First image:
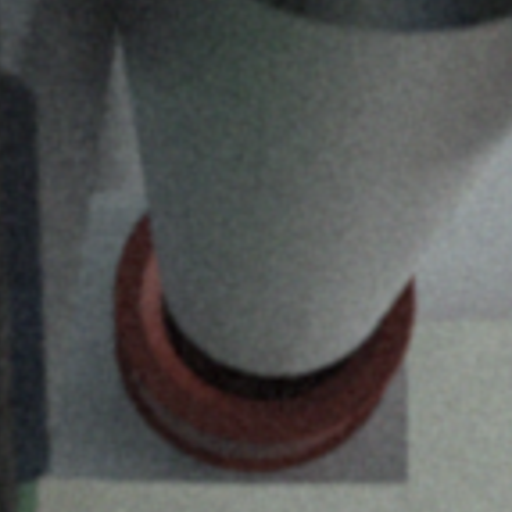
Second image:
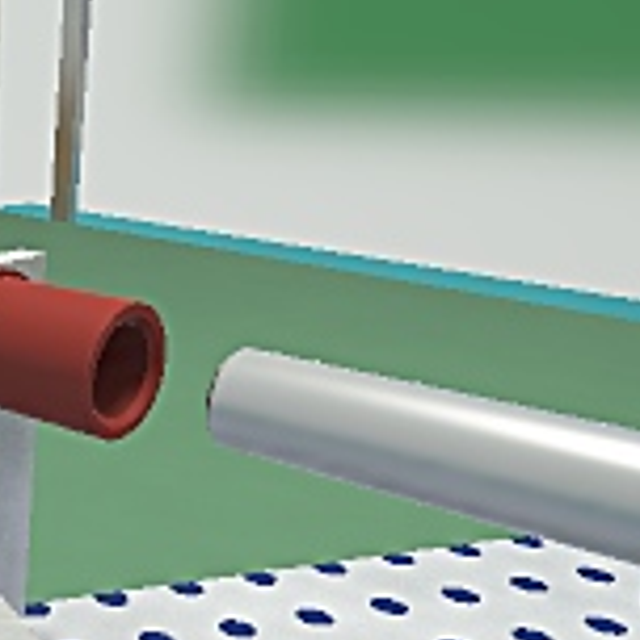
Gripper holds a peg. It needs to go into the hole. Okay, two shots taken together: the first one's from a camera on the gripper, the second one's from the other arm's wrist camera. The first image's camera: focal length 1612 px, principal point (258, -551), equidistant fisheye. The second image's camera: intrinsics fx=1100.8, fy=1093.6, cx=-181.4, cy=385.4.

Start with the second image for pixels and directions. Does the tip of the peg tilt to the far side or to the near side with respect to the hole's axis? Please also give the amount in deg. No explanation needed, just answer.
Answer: 0°
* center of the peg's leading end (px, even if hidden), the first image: (276, 265)
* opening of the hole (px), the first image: (265, 298)
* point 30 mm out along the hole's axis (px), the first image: (275, 257)
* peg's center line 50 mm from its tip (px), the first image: (303, 149)
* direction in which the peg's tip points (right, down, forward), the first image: [-0.03, 0.63, 0.78]
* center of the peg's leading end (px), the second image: (228, 396)
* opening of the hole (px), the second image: (127, 372)
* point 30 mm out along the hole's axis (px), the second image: (242, 401)
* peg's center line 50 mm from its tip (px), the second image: (466, 455)
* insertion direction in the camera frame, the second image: [-0.66, -0.22, 0.71]
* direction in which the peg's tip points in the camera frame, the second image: [-0.66, -0.22, 0.72]
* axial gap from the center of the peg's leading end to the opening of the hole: 26.5 mm
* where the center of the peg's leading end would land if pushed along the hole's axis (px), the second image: (128, 371)
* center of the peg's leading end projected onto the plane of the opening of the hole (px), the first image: (267, 300)
